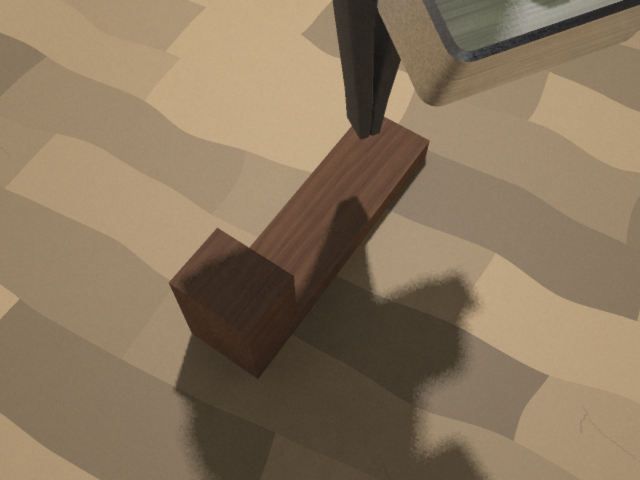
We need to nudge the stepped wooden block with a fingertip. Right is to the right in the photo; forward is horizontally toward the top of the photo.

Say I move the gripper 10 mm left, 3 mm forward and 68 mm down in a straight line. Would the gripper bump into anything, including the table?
Yes
